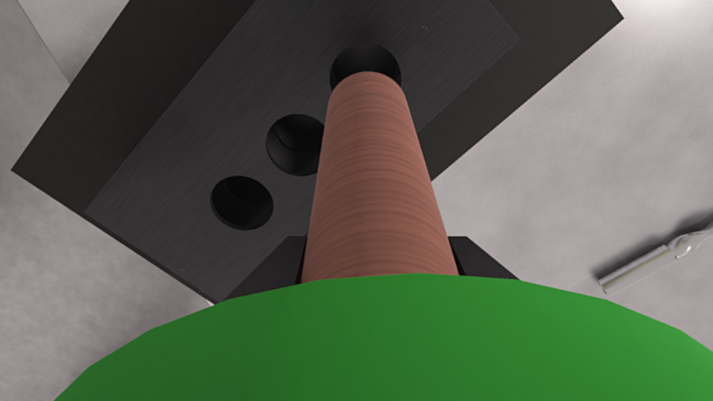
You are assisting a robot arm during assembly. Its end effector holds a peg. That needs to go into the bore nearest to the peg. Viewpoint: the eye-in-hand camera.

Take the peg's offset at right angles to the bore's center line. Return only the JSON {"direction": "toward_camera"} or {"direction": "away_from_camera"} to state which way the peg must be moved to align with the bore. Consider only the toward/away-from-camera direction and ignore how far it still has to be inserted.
{"direction": "away_from_camera"}
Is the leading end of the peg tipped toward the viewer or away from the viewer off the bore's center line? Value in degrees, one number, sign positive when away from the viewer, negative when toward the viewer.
0
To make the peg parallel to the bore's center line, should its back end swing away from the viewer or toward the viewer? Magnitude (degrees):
0 deg
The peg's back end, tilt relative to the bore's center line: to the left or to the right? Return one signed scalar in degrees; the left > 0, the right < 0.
0
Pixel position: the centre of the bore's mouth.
x=365, y=80
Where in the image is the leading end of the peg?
x=367, y=111
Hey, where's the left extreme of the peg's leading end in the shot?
x=327, y=114
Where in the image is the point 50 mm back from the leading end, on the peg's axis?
x=372, y=185
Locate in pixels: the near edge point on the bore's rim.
x=362, y=42
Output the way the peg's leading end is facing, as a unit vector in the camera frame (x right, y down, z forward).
[0.00, -0.49, 0.87]
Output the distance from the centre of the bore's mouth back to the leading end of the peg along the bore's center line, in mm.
41.5 mm
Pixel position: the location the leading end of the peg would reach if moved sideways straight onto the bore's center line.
x=367, y=115
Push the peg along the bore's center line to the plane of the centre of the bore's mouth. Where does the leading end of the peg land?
x=365, y=76
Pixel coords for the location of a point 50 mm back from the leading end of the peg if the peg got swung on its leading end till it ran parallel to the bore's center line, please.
x=372, y=185
